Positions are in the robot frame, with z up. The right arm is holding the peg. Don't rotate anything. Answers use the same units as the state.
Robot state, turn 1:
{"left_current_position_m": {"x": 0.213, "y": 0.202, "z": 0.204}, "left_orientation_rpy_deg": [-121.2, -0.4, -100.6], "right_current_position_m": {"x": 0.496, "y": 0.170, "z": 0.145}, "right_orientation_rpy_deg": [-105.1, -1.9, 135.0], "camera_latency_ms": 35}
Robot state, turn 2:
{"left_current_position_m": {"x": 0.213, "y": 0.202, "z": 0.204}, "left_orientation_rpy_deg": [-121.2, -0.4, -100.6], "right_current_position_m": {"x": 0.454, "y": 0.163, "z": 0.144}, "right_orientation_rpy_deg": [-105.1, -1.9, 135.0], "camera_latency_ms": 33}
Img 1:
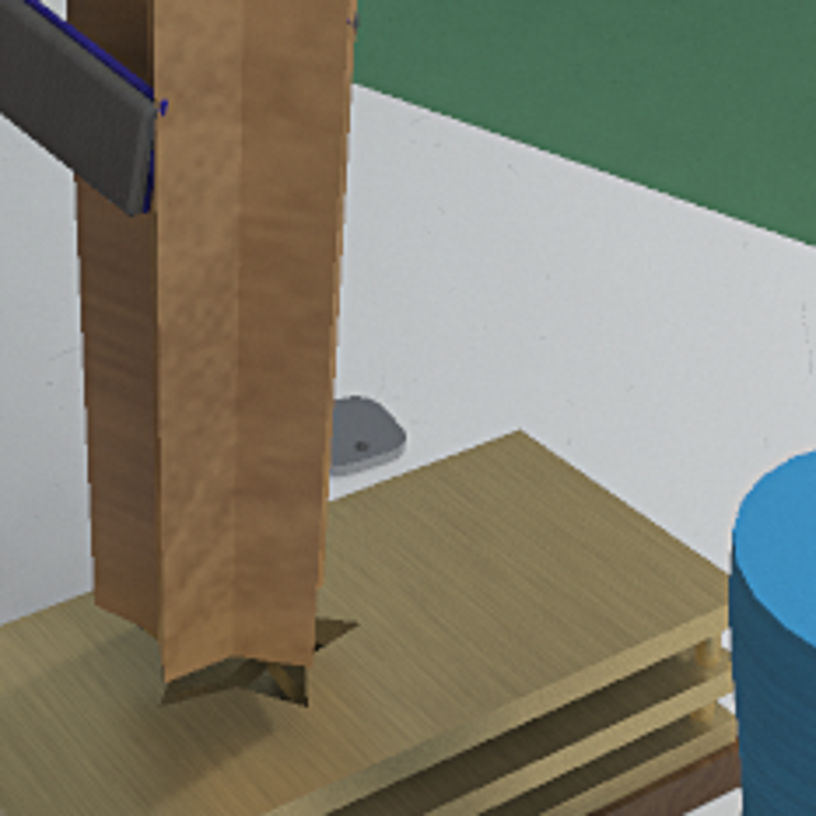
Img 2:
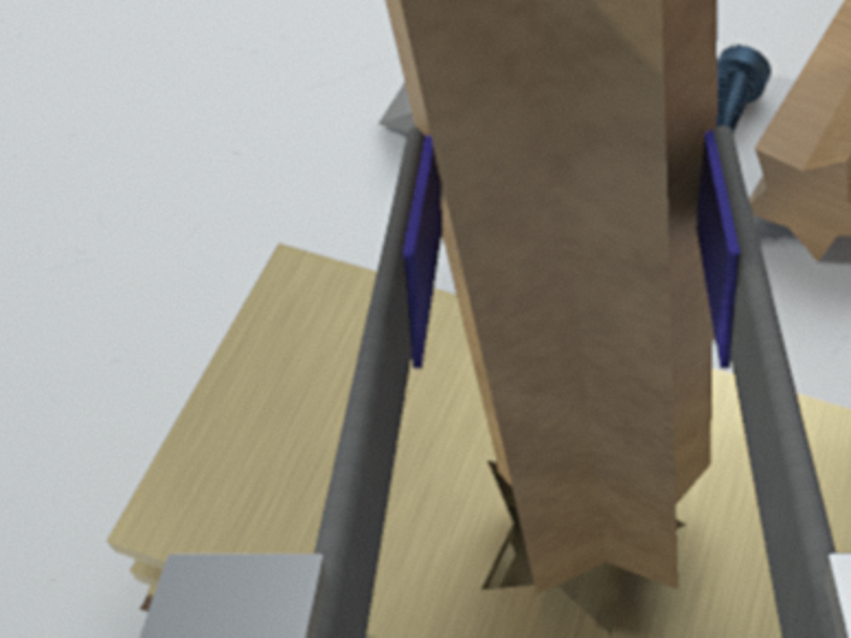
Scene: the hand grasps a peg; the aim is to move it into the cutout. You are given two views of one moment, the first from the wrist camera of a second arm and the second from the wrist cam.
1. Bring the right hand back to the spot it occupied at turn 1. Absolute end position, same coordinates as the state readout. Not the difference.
{"x": 0.496, "y": 0.170, "z": 0.145}
